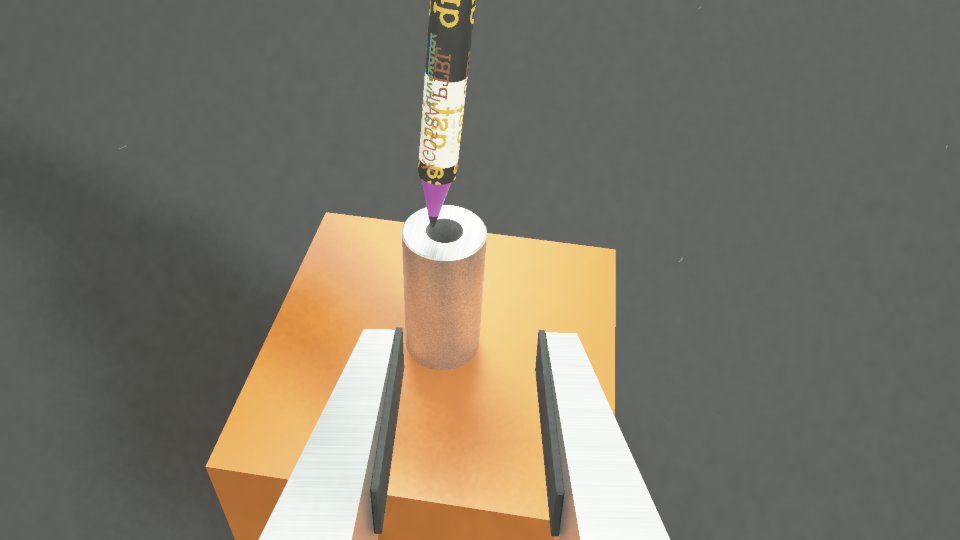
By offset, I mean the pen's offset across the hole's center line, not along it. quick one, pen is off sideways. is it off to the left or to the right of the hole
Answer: to the left
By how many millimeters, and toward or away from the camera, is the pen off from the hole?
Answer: 2 mm toward the camera.
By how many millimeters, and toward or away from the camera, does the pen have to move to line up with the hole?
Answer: 2 mm away from the camera.
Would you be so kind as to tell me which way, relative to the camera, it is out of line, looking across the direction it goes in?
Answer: Toward the camera
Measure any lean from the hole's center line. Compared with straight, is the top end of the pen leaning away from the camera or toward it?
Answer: Away
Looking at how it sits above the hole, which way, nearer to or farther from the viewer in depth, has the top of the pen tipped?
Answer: Away from the viewer
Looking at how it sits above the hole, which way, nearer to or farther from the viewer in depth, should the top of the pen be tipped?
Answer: Toward the viewer
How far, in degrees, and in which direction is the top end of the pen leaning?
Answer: 4° to the right
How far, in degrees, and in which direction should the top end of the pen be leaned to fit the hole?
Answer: 4° to the left
